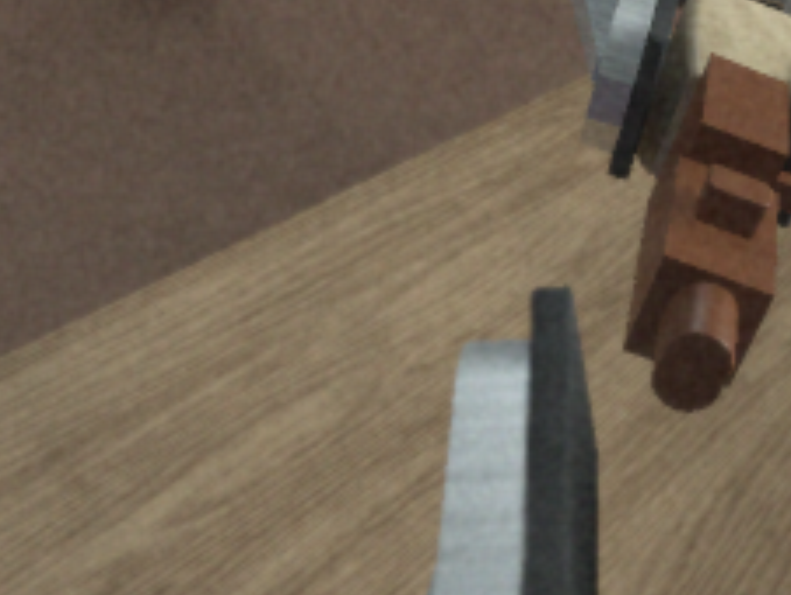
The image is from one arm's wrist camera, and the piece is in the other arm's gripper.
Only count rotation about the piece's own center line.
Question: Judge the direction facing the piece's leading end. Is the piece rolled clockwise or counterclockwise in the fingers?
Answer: Clockwise
